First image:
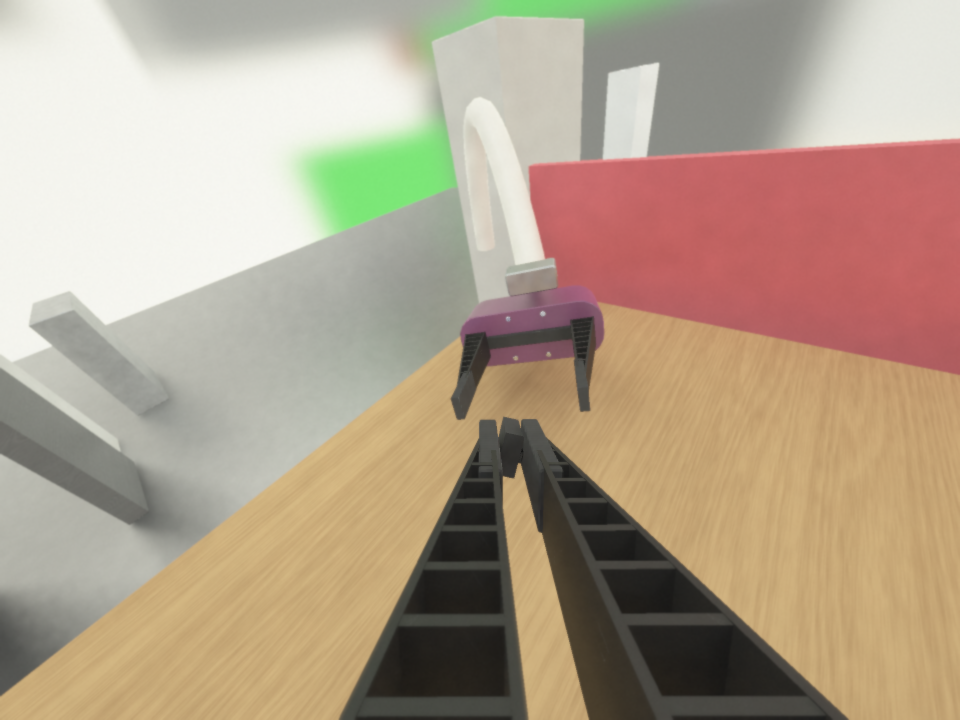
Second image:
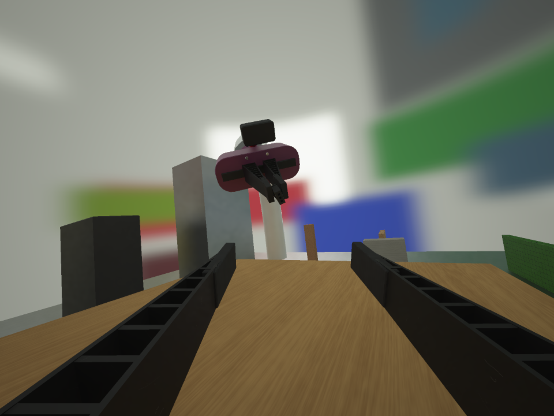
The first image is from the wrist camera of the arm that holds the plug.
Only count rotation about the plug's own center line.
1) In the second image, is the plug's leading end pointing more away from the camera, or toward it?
toward

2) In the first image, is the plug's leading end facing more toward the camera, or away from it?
away

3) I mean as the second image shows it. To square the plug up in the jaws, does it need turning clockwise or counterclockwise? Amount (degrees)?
12.6° clockwise

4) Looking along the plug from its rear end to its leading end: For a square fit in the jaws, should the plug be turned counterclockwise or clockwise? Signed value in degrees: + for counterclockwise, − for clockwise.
12.6
